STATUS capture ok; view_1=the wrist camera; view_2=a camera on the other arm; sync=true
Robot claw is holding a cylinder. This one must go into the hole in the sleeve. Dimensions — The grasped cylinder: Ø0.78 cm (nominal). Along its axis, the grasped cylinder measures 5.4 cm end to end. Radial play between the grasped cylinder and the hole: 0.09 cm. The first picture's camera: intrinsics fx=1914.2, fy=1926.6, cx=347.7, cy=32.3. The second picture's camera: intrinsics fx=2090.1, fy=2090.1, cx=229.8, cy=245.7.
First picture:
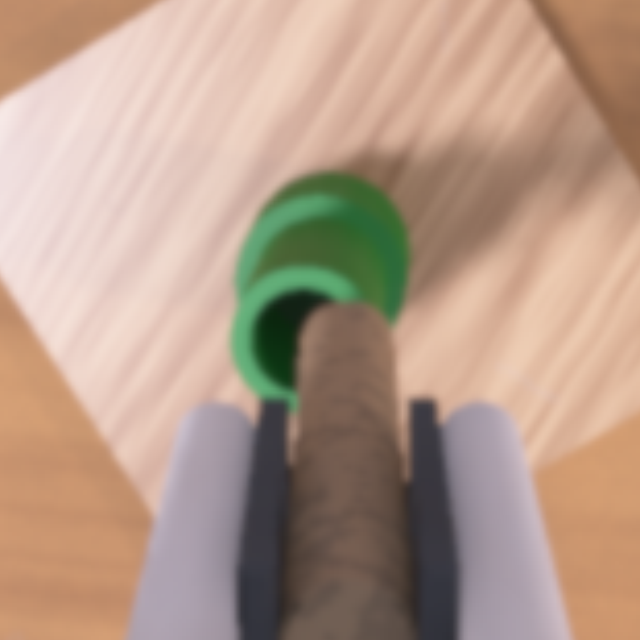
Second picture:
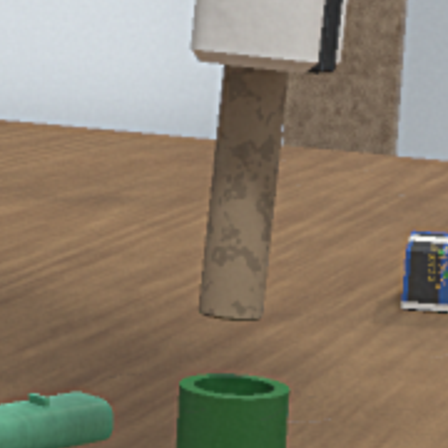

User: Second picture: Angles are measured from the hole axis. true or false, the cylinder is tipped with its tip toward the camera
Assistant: true
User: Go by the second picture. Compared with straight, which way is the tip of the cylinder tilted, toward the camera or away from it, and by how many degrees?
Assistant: Toward the camera, 3°
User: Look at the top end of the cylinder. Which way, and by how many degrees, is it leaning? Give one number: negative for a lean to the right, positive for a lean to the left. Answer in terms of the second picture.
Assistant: -3°
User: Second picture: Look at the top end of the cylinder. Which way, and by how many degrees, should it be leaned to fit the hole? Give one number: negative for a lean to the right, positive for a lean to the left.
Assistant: +3°
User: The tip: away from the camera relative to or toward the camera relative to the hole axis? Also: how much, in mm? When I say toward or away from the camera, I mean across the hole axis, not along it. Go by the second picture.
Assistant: Away, 4.6 mm
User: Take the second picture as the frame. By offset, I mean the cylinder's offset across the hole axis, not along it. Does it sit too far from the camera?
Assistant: Yes.
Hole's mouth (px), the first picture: (303, 341)
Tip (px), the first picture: (348, 344)
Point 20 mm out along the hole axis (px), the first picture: (283, 412)
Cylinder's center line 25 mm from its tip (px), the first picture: (348, 455)
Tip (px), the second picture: (230, 316)
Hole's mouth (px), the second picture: (234, 385)
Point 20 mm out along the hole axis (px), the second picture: (244, 219)
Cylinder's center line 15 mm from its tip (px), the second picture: (243, 192)
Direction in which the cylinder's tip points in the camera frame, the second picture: [-0.10, 0.99, 0.11]
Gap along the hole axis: 7.5 mm
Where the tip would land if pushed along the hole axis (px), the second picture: (226, 376)
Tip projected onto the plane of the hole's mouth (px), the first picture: (353, 320)
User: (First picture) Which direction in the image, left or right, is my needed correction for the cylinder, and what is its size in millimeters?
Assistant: Left, 3.8 mm
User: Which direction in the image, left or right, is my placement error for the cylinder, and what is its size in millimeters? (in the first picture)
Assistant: Right, 3.8 mm
